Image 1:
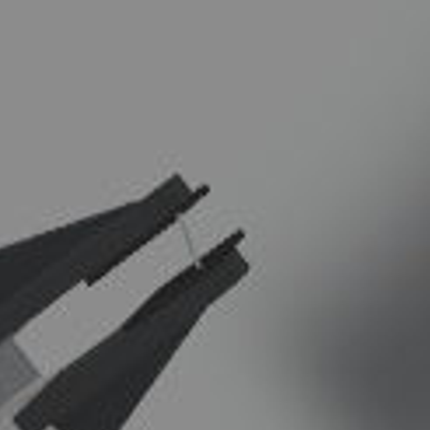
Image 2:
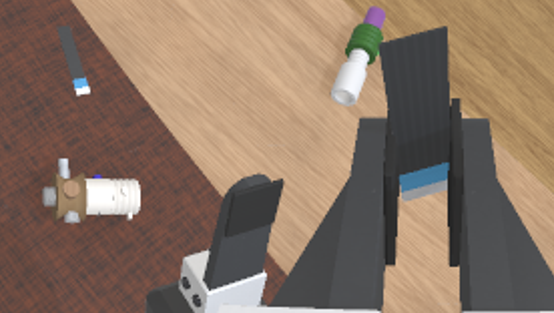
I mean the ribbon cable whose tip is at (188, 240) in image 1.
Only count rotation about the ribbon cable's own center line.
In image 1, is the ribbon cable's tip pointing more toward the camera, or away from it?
Toward

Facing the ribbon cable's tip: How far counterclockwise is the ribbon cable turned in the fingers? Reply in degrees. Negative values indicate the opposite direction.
-17
